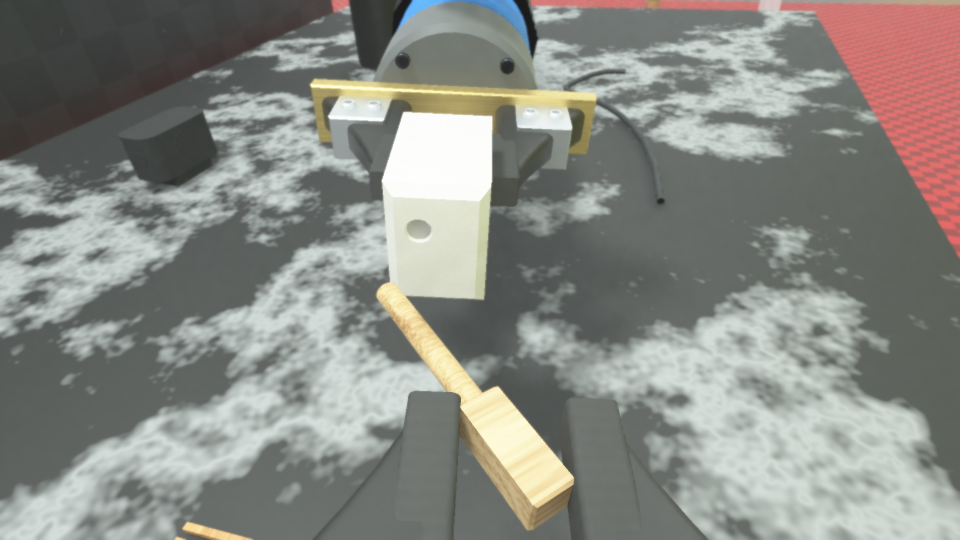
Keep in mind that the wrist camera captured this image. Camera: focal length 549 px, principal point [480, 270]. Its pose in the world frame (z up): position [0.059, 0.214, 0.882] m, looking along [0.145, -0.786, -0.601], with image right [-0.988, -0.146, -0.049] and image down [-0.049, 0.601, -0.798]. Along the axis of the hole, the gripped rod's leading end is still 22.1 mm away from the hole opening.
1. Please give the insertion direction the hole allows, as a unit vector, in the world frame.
[0.12, -0.99, 0.04]

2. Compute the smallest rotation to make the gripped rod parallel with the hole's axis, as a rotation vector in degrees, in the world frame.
[4, -1, -34]

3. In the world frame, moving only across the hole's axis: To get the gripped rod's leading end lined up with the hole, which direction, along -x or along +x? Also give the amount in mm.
-x, 4 mm

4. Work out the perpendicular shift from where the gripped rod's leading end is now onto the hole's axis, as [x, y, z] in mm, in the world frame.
[-3.9, -0.5, -0.7]

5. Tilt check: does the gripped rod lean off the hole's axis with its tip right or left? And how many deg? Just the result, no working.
left, 34°

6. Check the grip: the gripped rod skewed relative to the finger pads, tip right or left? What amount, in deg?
left, 35°
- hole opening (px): [418, 231]
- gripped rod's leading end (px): [387, 292]
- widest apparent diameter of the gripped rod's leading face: 23 px
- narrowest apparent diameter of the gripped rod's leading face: 16 px
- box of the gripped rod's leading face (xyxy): [376, 282, 397, 301]
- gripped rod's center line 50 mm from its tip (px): [540, 491]
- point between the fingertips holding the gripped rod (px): [511, 413]
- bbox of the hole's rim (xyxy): [406, 221, 430, 240]
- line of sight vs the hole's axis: 36°
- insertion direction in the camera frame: [0.02, -0.63, 0.78]
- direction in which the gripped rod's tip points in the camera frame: [-0.55, -0.55, 0.63]
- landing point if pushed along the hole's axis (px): [401, 229]
